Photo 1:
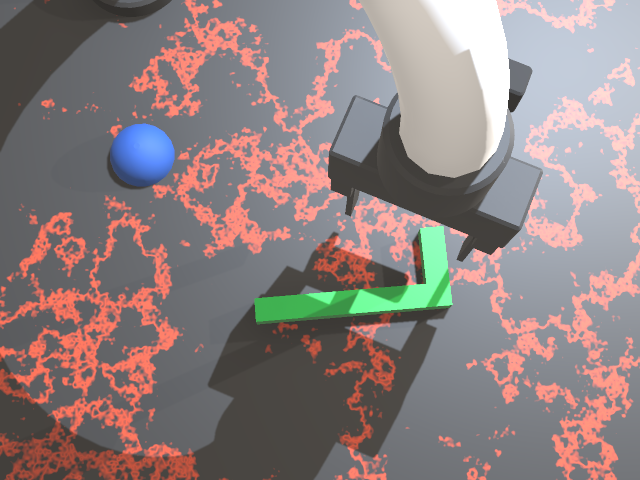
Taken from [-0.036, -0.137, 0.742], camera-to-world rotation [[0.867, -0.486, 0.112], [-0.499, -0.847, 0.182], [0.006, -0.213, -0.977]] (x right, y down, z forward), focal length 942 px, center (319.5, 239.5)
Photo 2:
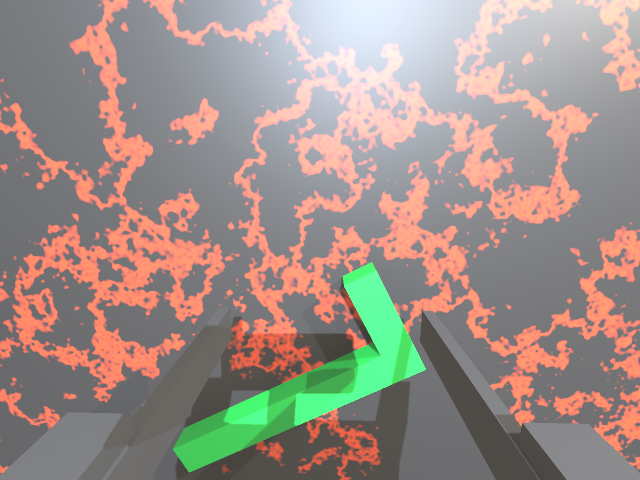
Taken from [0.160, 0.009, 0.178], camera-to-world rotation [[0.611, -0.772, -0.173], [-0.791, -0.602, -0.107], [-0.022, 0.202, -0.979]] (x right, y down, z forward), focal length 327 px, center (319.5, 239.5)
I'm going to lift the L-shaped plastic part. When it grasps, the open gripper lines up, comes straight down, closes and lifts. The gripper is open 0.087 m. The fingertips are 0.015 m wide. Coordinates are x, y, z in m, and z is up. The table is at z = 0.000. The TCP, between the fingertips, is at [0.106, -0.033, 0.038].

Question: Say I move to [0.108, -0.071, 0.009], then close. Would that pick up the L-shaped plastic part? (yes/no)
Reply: yes

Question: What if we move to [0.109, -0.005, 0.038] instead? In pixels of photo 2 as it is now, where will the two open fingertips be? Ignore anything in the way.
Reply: [184, 281] and [377, 284]
